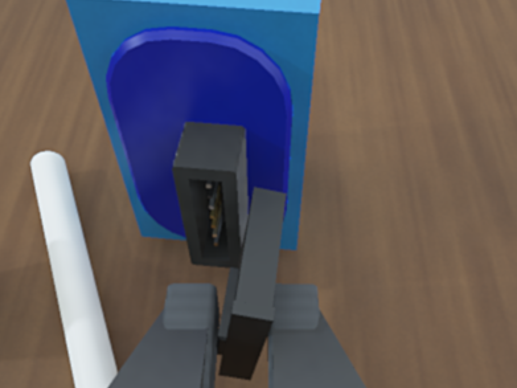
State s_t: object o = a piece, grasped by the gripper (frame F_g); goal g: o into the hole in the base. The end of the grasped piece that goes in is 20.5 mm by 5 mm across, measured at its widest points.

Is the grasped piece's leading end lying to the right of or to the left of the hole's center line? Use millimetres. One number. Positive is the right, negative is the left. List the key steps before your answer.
Leading end at (260, 229), hole at (211, 224)
Gap along the axis ≈ 0.3 mm
Pushed straight in, it lands at (260, 228)
Its miss has a component of 49.4 px to the right
Scale that way ≈ 5.86 px/mm
Offset = 49.4 / 5.86 = 8.4 mm
=> 8.4
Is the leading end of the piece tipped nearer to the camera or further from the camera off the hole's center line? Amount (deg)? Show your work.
Leading end at (260, 229)
20 mm back along its center line: (245, 333)
If it were straight, that would be at (245, 333)
The difference has a component of 1.0 px further from the camera
At about 3.1 px/mm, that's 1.0 / 3.1 = 0.3 mm
Its tail end leans asin(0.3 / 20) = 1° that way, so its leading end points nearer to the camera
=> 1° nearer
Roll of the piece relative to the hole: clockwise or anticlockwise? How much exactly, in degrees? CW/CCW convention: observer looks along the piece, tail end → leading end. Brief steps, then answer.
Across its leading end, its midline runs from (245, 226) to (274, 232)
Matched to the hole, that would run from (245, 228) to (274, 231)
So it's rolled about 9° clockwise
=> 9° clockwise
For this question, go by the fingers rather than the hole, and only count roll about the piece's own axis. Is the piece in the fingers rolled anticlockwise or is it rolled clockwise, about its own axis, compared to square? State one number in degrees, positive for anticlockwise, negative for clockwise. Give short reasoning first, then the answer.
Across its leading end, its midline runs from (245, 226) to (274, 232)
Square in the fingers, that would run from (245, 228) to (274, 230)
So it's rolled about 9° clockwise
=> -9
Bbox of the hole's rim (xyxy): [188, 178, 229, 261]
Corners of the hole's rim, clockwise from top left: (188, 178), (222, 181), (229, 261), (202, 258)
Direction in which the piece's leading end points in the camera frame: [0.11, -0.86, 0.50]
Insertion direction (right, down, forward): [0.10, -0.85, 0.52]
